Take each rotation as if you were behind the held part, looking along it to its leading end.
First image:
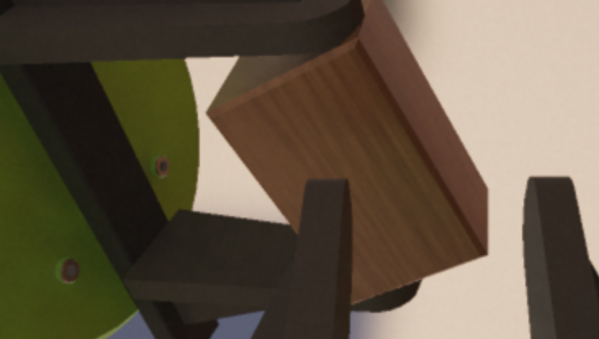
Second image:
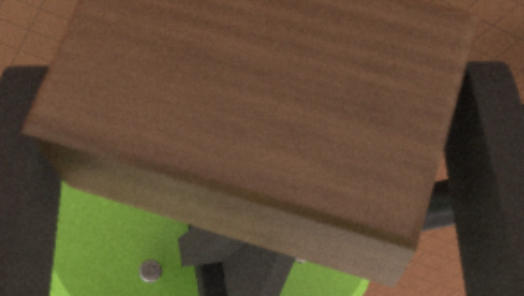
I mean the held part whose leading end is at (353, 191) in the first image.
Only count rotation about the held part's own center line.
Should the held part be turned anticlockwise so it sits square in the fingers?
Yes

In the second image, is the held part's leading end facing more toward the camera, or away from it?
Away
